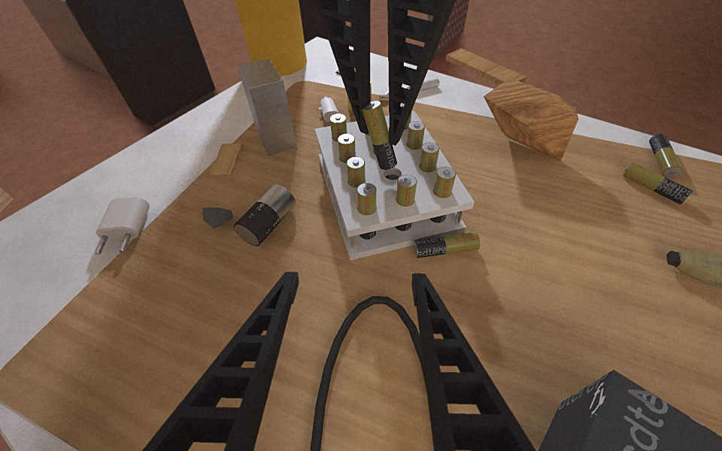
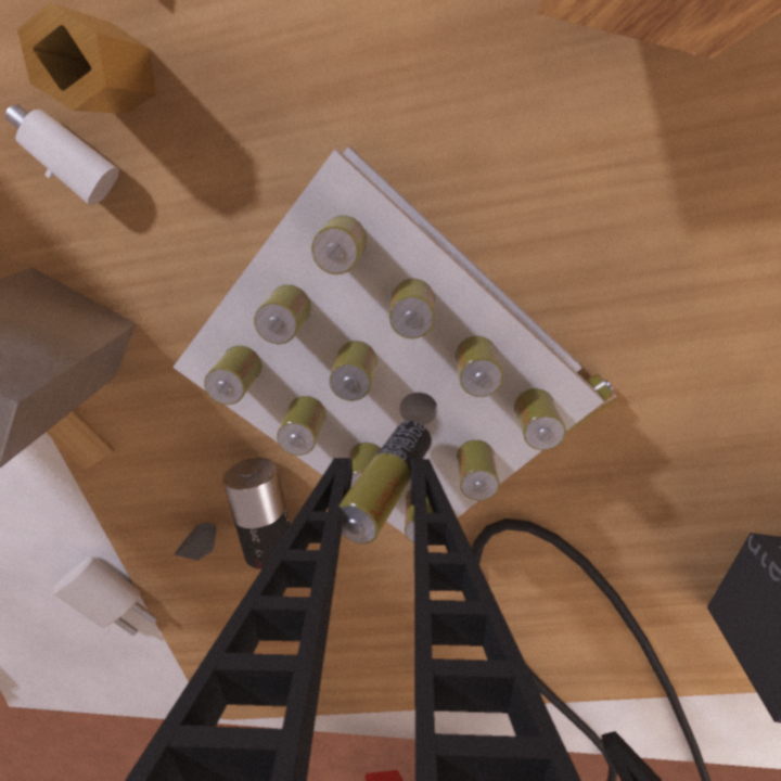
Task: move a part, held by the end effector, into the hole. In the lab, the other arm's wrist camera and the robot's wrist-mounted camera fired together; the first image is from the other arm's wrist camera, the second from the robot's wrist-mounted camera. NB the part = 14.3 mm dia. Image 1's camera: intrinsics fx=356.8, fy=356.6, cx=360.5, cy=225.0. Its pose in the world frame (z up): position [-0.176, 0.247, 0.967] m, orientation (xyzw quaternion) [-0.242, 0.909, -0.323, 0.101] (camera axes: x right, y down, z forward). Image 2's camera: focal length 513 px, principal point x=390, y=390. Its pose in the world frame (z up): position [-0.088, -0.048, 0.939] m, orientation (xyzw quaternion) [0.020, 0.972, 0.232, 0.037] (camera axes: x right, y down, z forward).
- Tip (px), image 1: x=388, y=164
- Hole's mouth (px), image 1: x=392, y=173
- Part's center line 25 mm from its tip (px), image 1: x=380, y=136
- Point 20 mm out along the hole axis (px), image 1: x=393, y=154
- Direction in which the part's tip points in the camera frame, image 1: [0.29, 0.73, 0.62]
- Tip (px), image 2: x=413, y=437
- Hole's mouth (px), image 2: x=418, y=409
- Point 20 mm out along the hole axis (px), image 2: x=417, y=437
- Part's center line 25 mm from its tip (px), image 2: x=387, y=475
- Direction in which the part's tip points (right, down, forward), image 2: [0.37, -0.42, 0.83]
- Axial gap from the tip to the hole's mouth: 1.24 cm
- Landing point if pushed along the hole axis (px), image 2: x=414, y=420
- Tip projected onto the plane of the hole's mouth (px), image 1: x=387, y=176
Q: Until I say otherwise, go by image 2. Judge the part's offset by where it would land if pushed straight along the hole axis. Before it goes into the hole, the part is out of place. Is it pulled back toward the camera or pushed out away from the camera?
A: Pushed out
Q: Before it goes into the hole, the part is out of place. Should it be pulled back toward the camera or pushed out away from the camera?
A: Pulled back
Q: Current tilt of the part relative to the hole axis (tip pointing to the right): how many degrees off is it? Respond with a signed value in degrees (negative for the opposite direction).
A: 18
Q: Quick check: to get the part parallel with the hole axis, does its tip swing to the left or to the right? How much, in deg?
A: 18 degrees left
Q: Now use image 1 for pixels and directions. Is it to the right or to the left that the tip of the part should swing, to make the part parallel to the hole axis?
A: Left
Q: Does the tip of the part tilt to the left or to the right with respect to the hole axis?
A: Right
